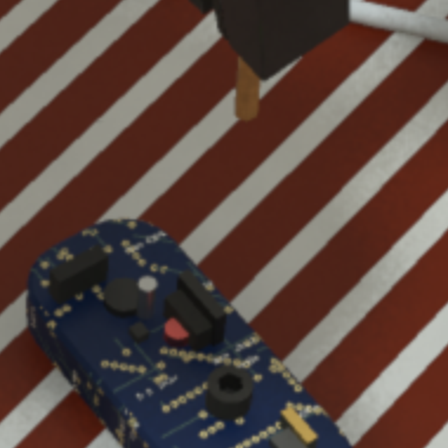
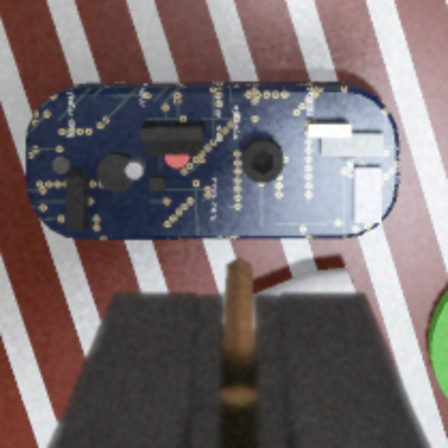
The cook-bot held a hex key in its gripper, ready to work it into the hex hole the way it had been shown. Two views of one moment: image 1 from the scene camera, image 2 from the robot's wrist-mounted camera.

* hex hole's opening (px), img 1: x=230, y=383
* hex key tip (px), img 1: x=245, y=112
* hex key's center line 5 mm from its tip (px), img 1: x=247, y=89
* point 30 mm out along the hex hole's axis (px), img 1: x=245, y=268
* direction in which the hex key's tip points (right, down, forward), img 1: [0.04, 0.48, 0.88]
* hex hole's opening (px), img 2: x=262, y=162
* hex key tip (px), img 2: x=239, y=270
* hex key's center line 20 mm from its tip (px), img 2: x=239, y=334
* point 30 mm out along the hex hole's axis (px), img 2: x=264, y=200
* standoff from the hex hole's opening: 63.2 mm
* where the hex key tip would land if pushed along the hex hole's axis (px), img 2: x=244, y=167
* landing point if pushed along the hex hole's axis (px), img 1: x=213, y=372
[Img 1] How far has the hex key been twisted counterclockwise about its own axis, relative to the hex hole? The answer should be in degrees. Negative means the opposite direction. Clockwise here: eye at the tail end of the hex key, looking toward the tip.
-1
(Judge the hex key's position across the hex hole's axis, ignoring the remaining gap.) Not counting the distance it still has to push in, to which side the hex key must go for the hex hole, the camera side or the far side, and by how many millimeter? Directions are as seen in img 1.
To the camera side, 1.9 mm.
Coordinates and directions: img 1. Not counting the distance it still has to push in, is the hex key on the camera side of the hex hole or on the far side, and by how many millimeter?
On the far side, 1.9 mm.
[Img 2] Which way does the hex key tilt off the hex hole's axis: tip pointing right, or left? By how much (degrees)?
1° left
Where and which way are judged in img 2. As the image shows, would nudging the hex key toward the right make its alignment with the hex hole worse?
No
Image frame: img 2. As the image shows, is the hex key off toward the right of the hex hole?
No
